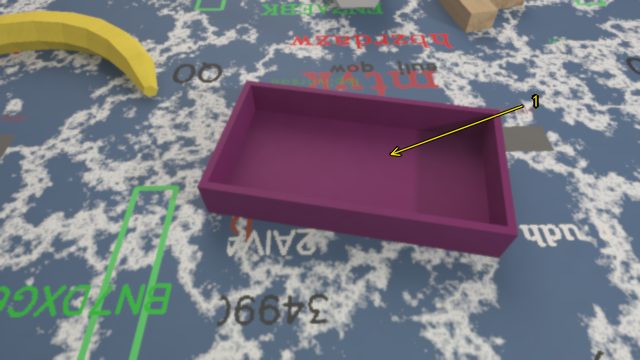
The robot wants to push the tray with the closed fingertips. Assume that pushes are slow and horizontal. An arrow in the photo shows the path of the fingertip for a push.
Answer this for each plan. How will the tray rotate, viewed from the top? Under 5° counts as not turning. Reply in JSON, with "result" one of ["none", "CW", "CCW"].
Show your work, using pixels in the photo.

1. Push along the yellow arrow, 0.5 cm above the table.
Center of mass: [358, 164]
Path: [522, 106] to [391, 154]
The line of the push goes through the center of mass.
The fingertip meets that side 55° from head-on, so it slides along it, and the force ends up left of the center of mass.
That turns it clockwise.
Answer: {"result": "CW"}
